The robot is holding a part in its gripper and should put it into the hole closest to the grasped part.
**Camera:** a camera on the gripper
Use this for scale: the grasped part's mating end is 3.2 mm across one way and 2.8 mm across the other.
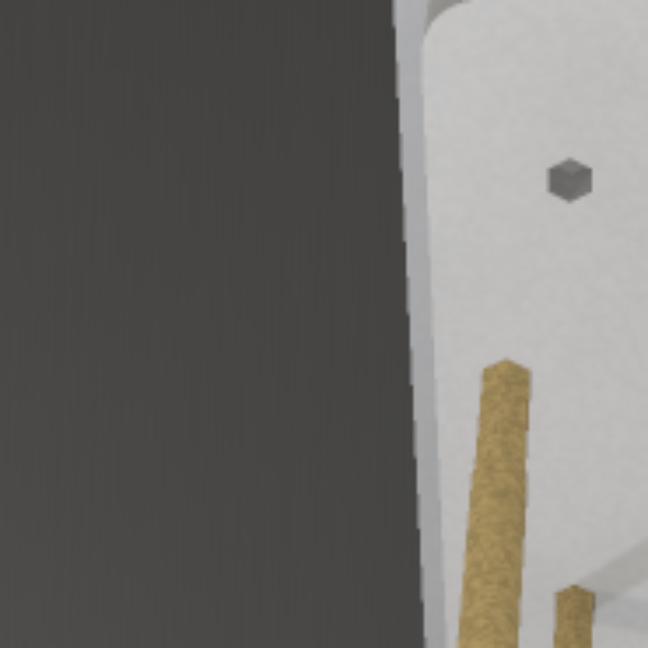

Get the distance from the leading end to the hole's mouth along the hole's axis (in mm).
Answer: 29.9
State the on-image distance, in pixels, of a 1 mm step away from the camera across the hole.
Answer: 12.8
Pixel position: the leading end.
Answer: [506, 378]
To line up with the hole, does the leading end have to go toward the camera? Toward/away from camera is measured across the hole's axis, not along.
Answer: No
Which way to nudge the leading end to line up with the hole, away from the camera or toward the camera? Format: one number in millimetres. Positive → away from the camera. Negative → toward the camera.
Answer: 3.9
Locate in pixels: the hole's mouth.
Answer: [570, 180]
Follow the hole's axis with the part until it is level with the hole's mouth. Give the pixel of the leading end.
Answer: [524, 127]
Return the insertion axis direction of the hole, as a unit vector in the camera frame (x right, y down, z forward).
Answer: [0.00, -0.60, 0.80]
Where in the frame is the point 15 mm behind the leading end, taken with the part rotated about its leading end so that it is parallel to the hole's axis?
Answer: [495, 531]
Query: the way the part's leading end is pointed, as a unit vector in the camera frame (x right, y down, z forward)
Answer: [0.00, -0.60, 0.80]
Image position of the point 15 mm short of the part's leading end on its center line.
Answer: [495, 531]
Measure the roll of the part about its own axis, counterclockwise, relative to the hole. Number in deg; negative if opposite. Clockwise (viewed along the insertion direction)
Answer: 0
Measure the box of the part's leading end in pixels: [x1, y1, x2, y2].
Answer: [482, 357, 530, 399]
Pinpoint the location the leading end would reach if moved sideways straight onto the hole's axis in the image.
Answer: [558, 435]
